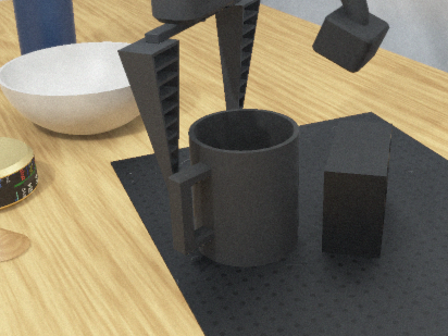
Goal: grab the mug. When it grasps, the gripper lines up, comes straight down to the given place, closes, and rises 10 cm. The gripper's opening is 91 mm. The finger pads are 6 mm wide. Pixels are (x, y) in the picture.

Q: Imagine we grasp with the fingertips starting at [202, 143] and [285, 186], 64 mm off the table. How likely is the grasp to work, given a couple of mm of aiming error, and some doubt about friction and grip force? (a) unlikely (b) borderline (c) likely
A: c
